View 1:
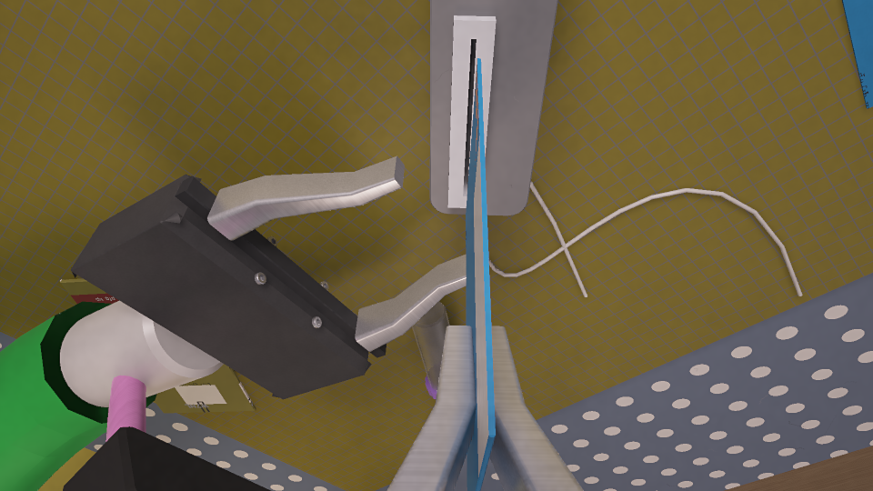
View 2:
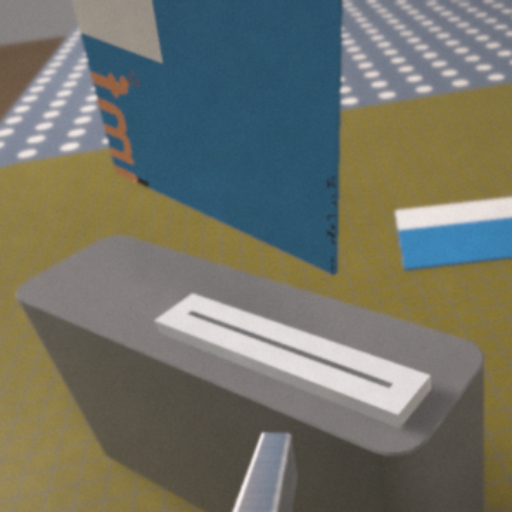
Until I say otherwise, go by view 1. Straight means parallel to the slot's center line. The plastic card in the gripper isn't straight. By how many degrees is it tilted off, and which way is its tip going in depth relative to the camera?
11°, tip toward the camera
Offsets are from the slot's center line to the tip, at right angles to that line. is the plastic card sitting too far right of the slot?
yes
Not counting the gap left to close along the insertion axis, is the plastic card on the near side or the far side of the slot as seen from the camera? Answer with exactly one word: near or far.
near
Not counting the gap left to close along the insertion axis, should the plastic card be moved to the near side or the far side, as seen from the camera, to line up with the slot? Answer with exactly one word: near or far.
far
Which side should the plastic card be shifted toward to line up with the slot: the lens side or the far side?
the far side
